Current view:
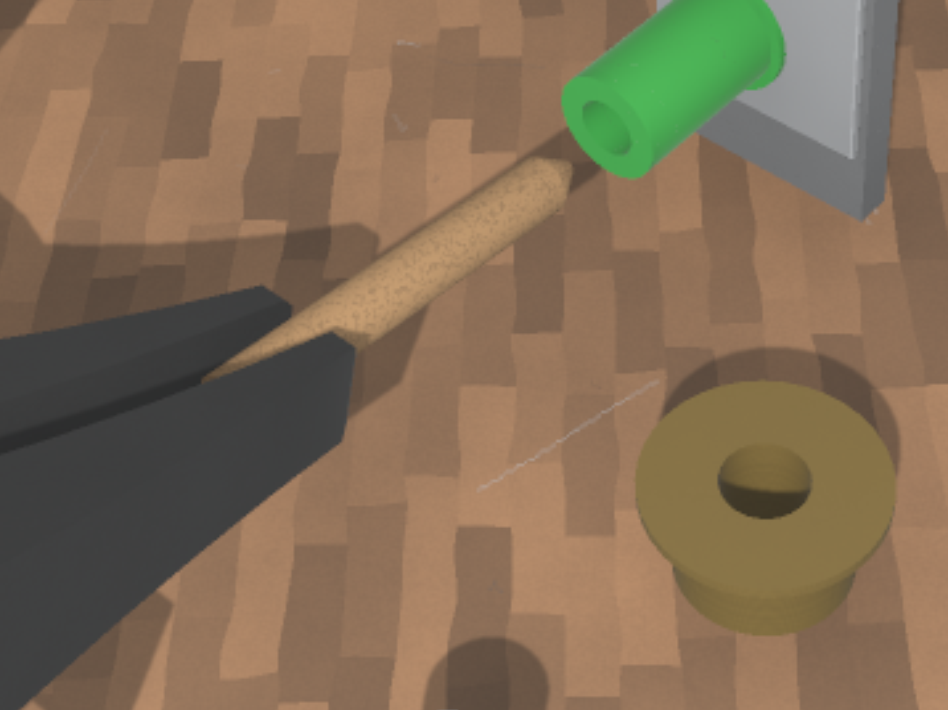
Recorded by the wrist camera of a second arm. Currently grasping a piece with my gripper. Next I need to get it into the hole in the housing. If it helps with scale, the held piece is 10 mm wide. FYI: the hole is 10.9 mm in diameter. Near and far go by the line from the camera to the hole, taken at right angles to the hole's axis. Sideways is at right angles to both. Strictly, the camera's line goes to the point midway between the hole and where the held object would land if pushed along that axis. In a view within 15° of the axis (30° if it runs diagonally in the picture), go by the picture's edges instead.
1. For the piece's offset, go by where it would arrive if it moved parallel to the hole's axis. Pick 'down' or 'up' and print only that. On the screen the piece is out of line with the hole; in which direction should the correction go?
up
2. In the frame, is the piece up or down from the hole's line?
It's down from the line in the frame.
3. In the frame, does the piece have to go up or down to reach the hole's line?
It has to go up in the frame.
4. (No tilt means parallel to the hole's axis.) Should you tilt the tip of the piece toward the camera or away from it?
toward
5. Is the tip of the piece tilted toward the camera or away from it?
away
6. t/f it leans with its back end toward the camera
true
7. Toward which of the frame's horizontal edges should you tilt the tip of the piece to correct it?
Toward the top edge
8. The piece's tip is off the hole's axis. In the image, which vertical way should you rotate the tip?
Up
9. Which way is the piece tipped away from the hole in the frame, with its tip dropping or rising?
dropping
